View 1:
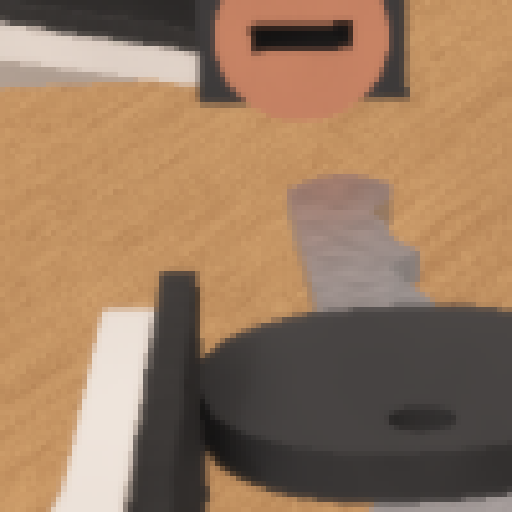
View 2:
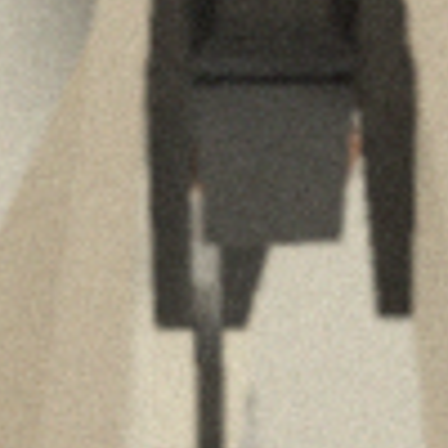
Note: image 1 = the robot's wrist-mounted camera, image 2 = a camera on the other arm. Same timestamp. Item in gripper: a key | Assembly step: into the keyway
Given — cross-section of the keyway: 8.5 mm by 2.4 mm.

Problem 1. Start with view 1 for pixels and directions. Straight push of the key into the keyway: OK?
No. Tilt the key's rear end 3 deg left, pivoting on its leading end. Move the key 2.0 mm left and 5.7 mm up in the image. Then push it straight in.
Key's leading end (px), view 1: [338, 188]
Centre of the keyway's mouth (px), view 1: [301, 36]
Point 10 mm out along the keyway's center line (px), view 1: [305, 66]
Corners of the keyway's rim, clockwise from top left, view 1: [249, 24], [353, 20], [354, 49], [250, 52]
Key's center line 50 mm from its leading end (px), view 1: [419, 434]
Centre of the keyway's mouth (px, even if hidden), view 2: [270, 146]
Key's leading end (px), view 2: [204, 229]
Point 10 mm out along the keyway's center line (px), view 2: [269, 190]
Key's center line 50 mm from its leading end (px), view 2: [210, 365]
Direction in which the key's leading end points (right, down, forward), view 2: [-0.01, -0.38, -0.93]
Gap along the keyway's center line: 24.3 mm
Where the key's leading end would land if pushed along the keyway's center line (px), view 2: [198, 126]
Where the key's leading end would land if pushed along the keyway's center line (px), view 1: [326, 104]
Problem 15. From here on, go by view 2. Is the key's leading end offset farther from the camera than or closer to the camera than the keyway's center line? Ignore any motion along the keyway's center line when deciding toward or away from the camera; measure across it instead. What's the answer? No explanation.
Farther
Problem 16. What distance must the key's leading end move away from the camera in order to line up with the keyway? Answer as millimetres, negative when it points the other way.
-1.9
